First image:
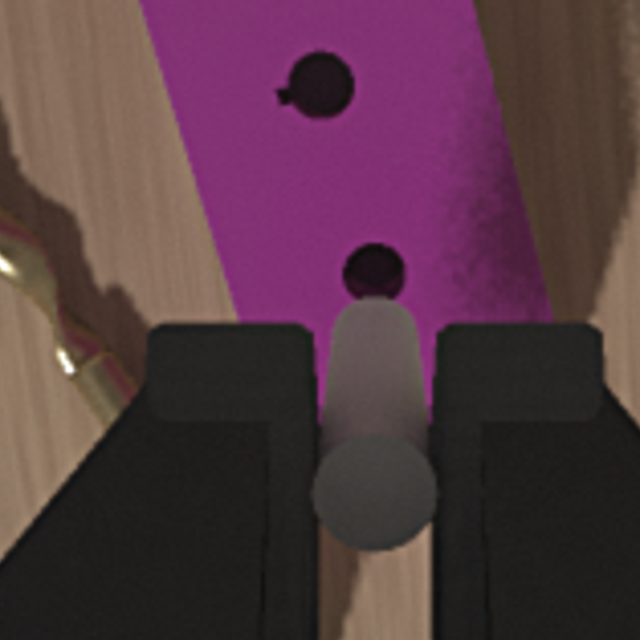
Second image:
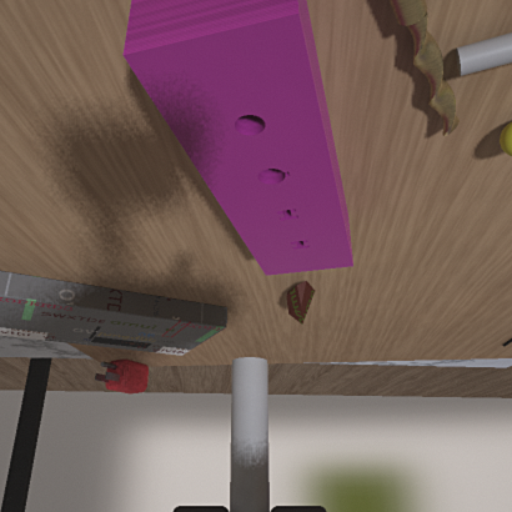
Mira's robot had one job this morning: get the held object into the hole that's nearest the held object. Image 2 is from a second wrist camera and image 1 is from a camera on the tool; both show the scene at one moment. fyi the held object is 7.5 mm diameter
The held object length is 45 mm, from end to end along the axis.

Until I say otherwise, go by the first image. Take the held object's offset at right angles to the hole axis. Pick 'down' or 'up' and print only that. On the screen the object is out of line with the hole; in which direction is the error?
up
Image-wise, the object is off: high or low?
High
